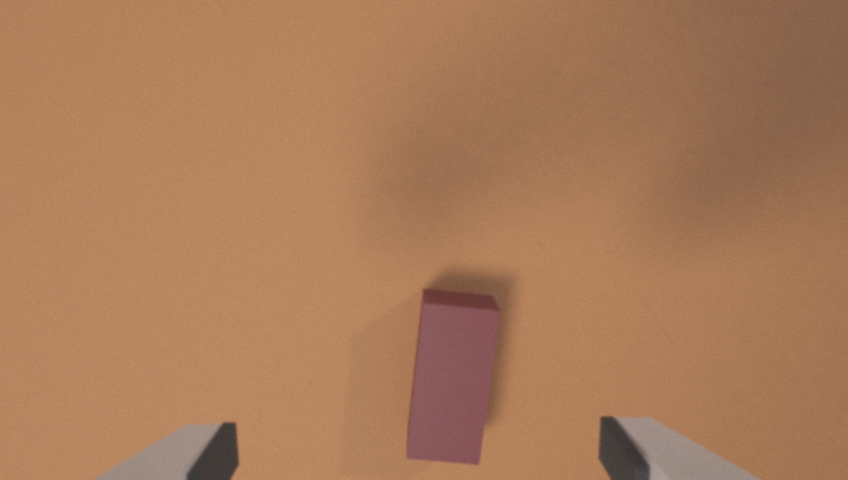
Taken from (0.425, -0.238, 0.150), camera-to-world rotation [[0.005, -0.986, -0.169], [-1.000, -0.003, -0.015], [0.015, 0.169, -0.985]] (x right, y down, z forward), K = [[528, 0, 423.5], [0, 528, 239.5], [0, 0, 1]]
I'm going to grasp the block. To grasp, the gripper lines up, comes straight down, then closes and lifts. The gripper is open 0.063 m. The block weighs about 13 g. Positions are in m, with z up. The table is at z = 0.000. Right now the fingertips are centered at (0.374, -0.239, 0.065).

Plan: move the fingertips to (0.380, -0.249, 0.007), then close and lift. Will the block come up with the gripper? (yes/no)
yes

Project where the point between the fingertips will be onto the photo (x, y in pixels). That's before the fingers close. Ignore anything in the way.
(454, 309)

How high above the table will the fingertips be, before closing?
0.007 m

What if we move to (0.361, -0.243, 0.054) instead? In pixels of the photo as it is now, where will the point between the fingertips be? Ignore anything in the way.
(440, 469)
